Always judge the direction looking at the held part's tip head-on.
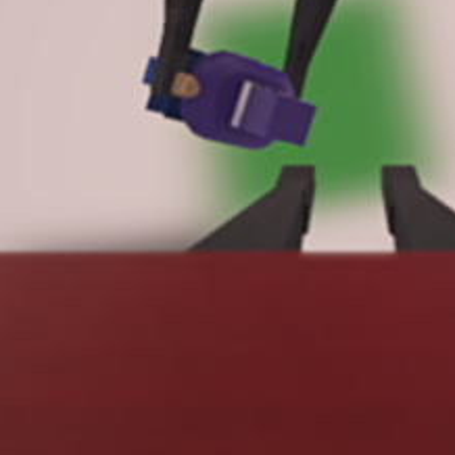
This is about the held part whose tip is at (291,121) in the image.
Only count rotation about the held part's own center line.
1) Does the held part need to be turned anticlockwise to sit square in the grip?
yes
